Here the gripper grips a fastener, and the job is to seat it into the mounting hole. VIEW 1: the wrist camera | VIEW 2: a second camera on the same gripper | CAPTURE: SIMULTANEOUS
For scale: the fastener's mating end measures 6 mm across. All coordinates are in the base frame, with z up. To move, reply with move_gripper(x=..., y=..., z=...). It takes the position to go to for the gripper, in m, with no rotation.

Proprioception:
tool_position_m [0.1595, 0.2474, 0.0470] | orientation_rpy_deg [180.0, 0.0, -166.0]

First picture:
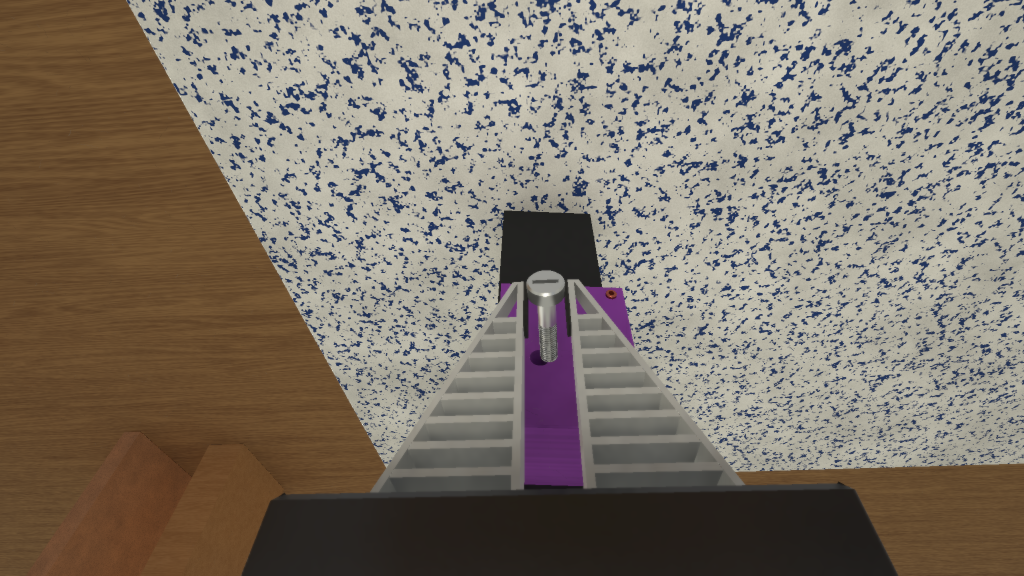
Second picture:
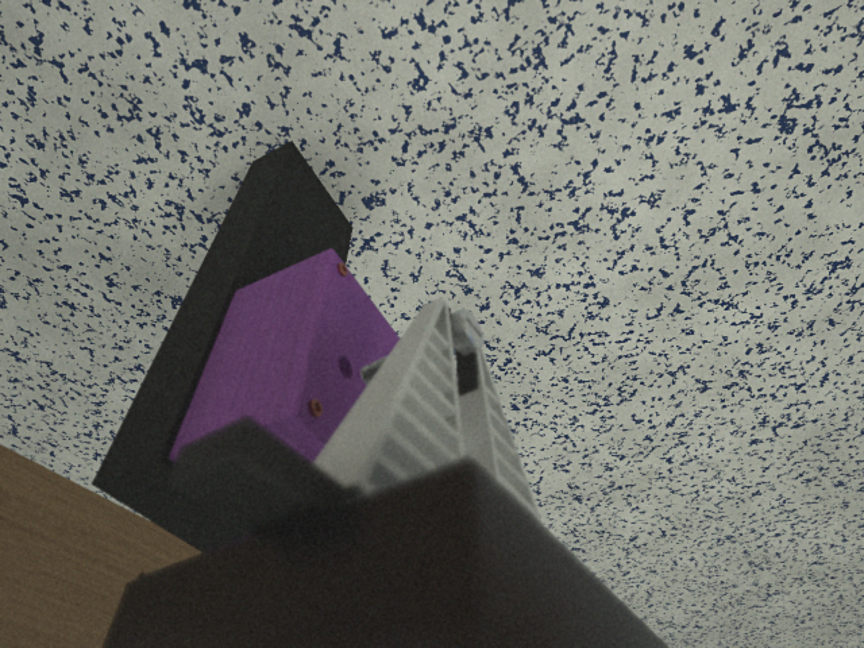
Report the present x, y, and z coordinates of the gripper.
[0.1595, 0.2474, 0.0470]
